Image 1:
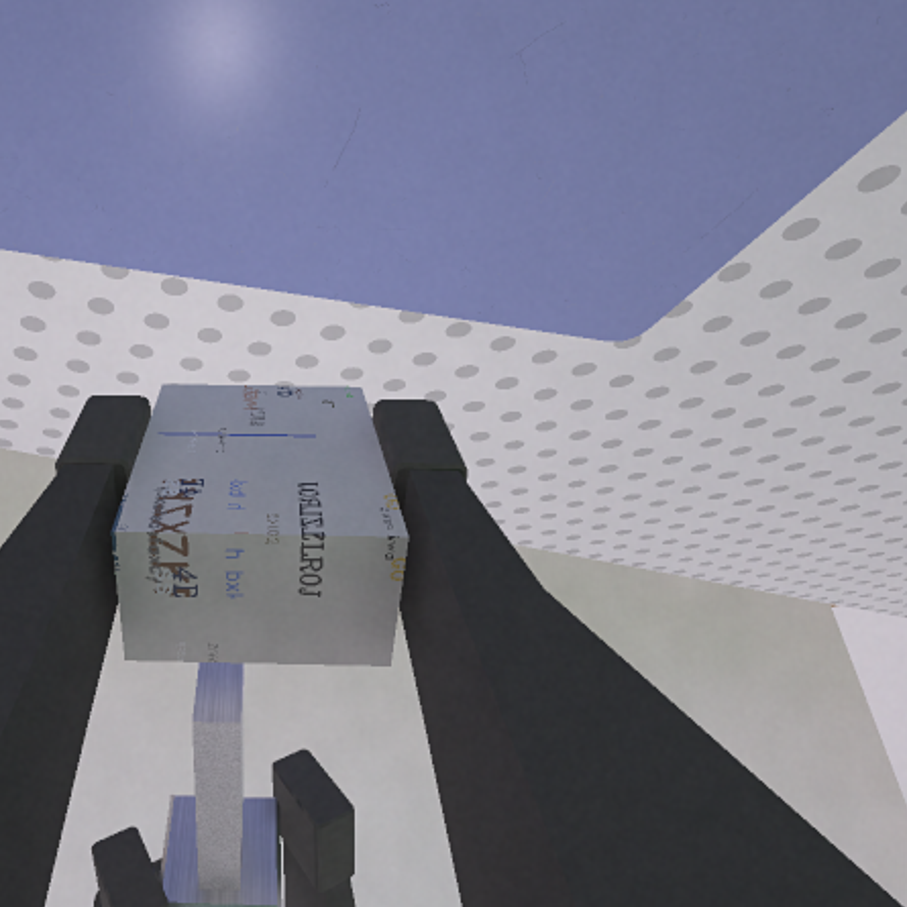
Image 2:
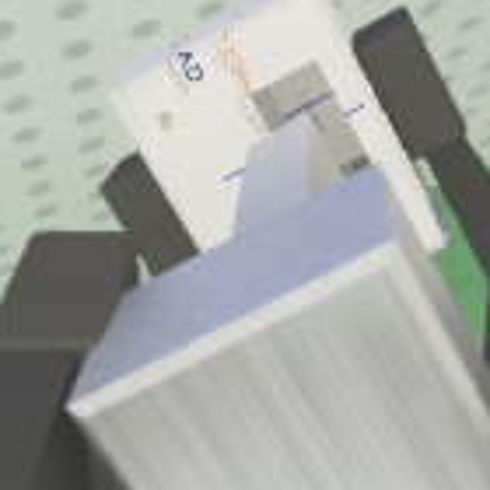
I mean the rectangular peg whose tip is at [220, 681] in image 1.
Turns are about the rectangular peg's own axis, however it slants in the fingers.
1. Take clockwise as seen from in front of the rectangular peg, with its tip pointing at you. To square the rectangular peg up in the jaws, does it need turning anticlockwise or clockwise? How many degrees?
29° anticlockwise
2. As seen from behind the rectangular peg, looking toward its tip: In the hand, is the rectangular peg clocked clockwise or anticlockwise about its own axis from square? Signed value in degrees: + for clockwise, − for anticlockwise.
-29
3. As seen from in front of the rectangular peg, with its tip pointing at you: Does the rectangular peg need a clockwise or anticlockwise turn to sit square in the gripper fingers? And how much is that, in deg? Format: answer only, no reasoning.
29° anticlockwise
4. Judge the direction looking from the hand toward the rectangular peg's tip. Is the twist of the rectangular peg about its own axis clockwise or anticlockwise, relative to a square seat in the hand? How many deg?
29° anticlockwise
